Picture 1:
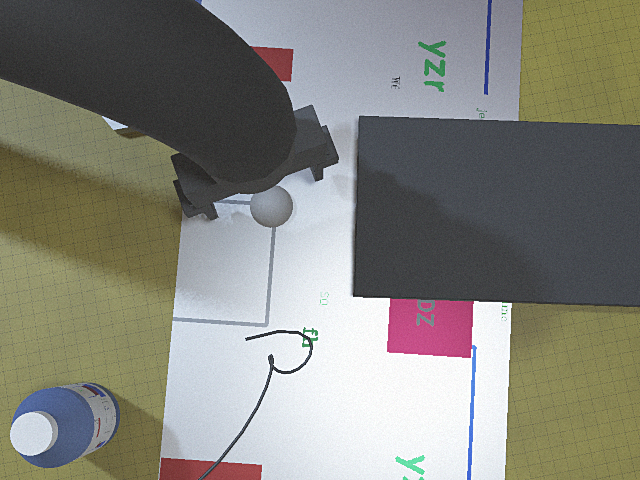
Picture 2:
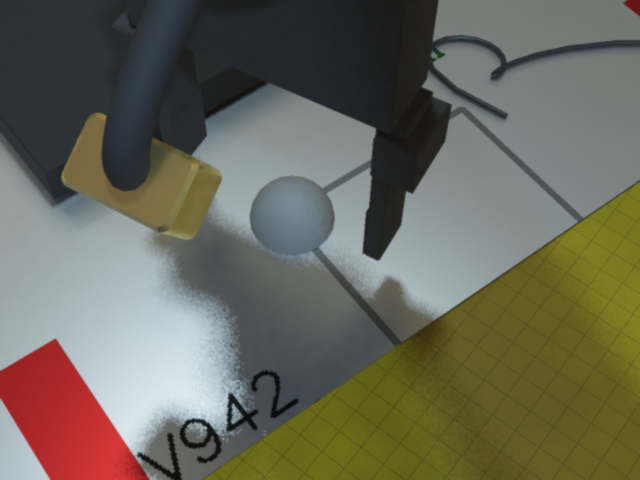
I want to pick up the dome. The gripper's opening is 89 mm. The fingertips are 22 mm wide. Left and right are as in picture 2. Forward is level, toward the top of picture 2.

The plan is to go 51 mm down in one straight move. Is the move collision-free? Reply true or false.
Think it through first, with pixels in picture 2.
Path of the gripper's tip: (281, 192) to (284, 255)
Height above the table: 35 mm to -16 mm
After 36 mm, a finger hits the table at (188, 214).
Answer: false
